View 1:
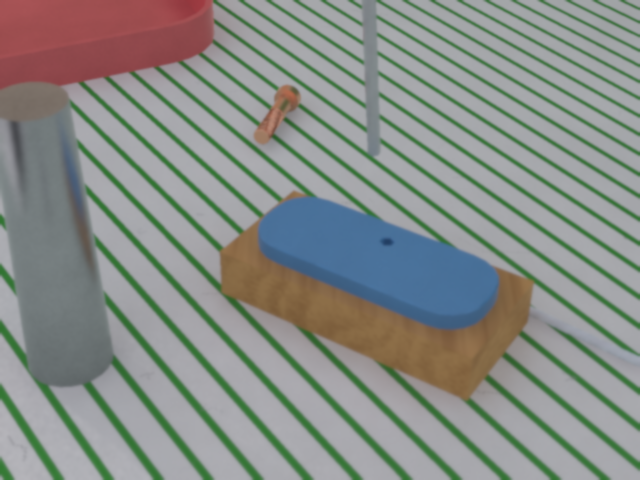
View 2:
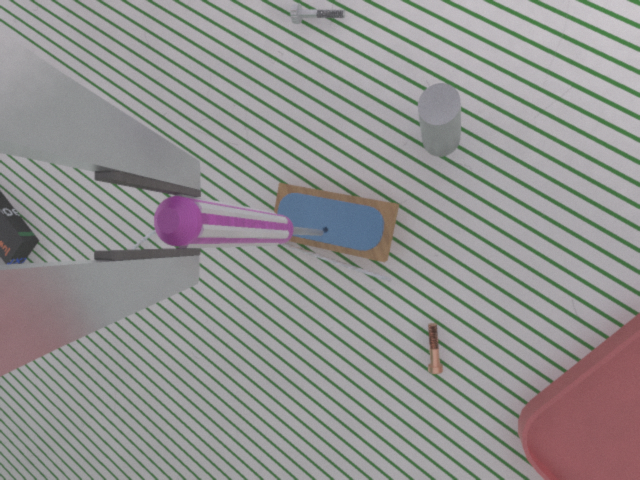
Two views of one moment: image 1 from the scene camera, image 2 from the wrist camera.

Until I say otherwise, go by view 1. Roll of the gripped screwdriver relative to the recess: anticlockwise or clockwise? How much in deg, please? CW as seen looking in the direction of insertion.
Can't tell exactly from this view: probably between 2° anticlockwise and 34° anticlockwise. A closer look or another angle would help.
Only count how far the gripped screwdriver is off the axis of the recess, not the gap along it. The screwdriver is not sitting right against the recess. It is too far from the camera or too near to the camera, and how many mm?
Too far from the camera, by 2.7 mm.
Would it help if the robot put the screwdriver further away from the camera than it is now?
No
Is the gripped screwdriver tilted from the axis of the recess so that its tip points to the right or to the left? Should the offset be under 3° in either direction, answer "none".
Right
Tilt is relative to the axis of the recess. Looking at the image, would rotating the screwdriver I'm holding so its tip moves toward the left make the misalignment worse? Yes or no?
No
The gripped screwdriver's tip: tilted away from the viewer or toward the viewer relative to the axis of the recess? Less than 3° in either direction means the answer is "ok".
ok
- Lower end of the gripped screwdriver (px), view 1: (374, 153)
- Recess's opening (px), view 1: (387, 241)
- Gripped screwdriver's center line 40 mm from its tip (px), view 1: (369, 17)
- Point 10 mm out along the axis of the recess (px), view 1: (389, 212)
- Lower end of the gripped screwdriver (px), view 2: (321, 232)
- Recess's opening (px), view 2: (325, 229)
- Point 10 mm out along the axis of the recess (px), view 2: (320, 230)
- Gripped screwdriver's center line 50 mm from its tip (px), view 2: (295, 230)
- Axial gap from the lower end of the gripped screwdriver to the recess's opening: 26.9 mm
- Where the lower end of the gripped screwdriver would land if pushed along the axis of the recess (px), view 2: (333, 231)
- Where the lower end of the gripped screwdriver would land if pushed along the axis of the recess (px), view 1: (370, 234)
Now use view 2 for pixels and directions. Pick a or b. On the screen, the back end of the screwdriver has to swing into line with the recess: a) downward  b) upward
a
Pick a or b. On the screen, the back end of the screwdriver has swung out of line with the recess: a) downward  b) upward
b
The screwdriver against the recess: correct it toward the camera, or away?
away
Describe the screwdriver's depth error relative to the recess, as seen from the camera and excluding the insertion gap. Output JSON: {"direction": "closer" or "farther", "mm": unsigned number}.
{"direction": "closer", "mm": 5.3}
